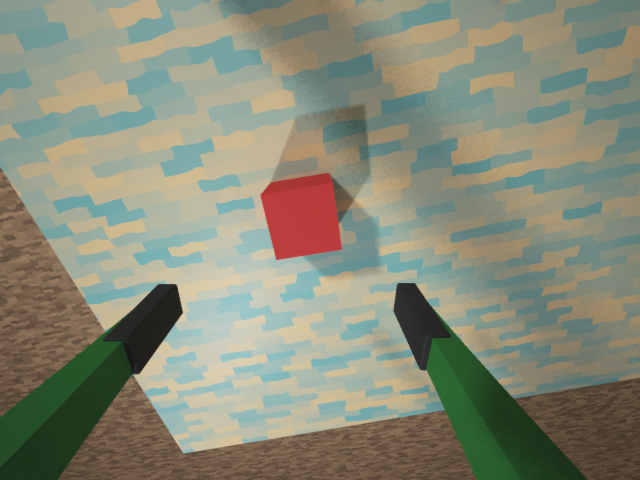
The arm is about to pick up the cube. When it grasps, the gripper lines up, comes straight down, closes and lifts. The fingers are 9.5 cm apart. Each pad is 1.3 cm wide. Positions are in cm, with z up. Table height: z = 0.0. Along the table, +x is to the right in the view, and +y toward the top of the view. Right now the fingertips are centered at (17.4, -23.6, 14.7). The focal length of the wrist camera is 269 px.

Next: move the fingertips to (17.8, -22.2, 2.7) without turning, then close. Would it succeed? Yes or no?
Yes

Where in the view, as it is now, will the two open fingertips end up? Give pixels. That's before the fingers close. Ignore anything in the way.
(246, 200) and (360, 201)
